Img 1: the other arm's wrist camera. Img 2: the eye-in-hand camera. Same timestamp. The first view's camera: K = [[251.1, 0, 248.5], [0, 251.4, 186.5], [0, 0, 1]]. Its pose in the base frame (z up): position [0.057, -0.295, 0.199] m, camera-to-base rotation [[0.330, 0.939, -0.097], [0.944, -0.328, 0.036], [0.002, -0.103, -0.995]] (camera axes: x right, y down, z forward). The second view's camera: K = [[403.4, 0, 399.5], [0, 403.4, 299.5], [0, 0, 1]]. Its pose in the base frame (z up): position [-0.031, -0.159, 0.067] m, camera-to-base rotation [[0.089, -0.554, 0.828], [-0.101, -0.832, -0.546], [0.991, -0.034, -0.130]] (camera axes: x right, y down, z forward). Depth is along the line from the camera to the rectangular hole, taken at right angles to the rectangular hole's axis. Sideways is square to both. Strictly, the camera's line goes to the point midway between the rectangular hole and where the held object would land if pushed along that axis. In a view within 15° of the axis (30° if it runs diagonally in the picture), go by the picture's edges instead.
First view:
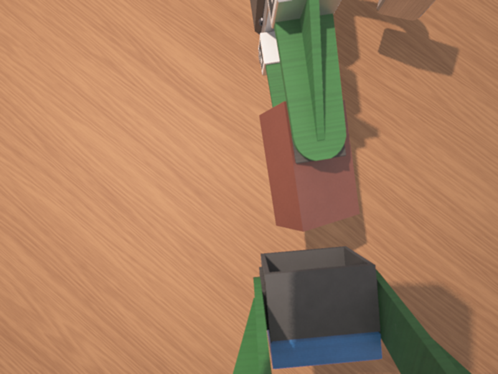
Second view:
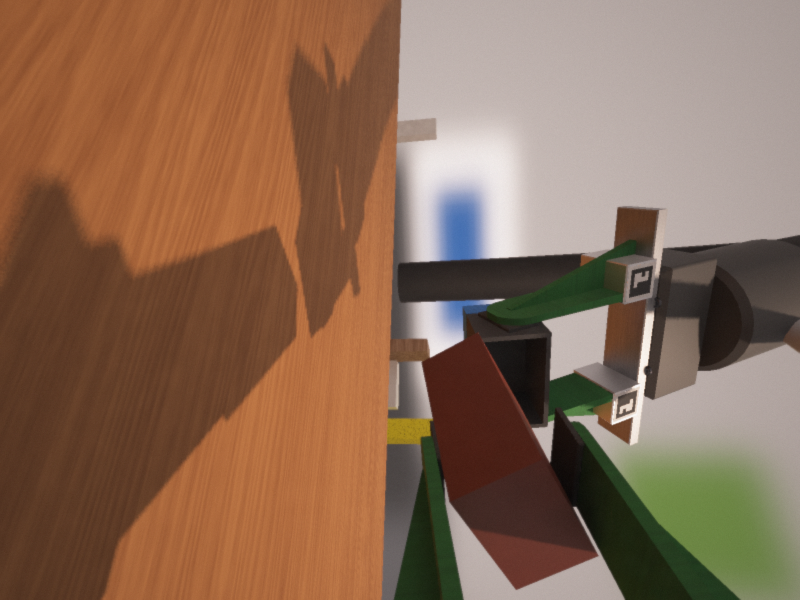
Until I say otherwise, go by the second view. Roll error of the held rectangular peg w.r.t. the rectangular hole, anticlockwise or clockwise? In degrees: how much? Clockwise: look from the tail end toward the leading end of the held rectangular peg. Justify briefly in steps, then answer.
Across its leading end, its midline runs from [445, 398] to [500, 371]
Matched to the rectangular hole, that would run from [441, 388] to [502, 382]
So it's rolled about 26° anticlockwise
Answer: 26° anticlockwise

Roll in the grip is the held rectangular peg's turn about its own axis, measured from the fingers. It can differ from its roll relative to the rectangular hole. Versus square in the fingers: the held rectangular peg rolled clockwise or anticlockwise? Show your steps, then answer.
Across its leading end, its midline runs from [445, 398] to [500, 371]
Square in the fingers, that would run from [441, 388] to [502, 382]
So it's rolled about 26° anticlockwise
Answer: anticlockwise

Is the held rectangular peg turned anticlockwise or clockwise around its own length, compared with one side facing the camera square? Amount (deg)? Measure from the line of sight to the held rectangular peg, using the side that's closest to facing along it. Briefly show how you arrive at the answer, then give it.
Across its leading end, its midline runs from [445, 398] to [500, 371]
Square to the camera, that would run from [443, 395] to [501, 374]
So it's rolled about 9° anticlockwise
Answer: 9° anticlockwise

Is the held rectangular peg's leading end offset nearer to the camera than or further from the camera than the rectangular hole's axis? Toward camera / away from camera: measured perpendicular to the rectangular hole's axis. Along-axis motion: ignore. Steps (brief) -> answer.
The second view: leading end at [472, 385], rectangular hole at [514, 384]
The first view: leading end at [317, 219], rectangular hole at [310, 258]
Let g be the gap along the axis, d the offset away from the second view's camera, and s the offset to the right in the second view
s ≈ -14.0 mm
In the second view it looks -5.9 mm out along the axis: 0.56 g + 0.82 d + 0.06 s = -5.9
In the first view it looks 18.5 mm out along the axis: 0.95 g - 0.17 d - 0.25 s = 18.5
Solving: g = 13.1 mm, d = -15.1 mm
Answer: nearer

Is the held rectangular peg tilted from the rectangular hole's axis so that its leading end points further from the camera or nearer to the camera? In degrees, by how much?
5° nearer

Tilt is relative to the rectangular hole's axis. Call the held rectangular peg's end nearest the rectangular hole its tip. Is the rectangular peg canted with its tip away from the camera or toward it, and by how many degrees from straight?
Tip toward the camera, 5°
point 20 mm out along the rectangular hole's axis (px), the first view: [307, 211]
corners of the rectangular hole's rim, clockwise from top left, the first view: [264, 254], [343, 247], [368, 263], [269, 272]
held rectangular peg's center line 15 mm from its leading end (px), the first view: [313, 190]
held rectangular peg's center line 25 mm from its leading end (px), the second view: [491, 434]
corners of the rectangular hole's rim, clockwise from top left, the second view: [482, 342], [546, 337], [543, 423], [483, 428]
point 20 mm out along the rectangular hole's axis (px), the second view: [530, 415]
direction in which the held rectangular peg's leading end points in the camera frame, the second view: [-0.06, -0.39, 0.92]
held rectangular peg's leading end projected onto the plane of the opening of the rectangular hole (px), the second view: [466, 367]
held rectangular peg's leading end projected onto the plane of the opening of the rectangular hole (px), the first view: [319, 245]
